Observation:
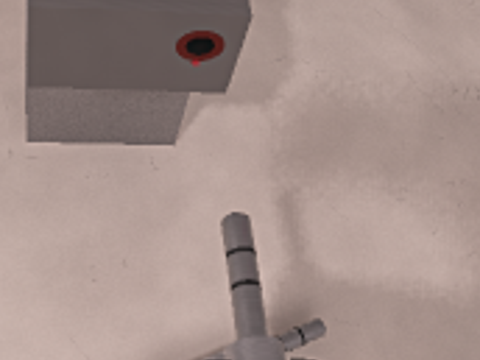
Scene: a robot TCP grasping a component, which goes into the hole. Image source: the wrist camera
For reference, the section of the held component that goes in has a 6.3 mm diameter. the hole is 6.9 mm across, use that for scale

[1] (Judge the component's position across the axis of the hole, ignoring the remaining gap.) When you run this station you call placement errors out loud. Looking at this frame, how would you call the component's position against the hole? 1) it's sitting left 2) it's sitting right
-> 2

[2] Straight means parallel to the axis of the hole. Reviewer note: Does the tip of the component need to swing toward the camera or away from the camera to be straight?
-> The tip needs to swing 6° toward the camera.

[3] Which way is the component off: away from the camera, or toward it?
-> away

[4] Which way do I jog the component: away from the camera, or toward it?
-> toward

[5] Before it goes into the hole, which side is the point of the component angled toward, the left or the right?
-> It's angled toward the left.

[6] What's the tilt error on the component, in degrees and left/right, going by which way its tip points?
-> 3° left
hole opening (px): (200, 46)
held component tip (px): (235, 217)
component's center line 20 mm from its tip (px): (247, 302)
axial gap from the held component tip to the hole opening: 45 mm
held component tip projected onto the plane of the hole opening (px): (214, 51)
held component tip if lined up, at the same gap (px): (219, 213)
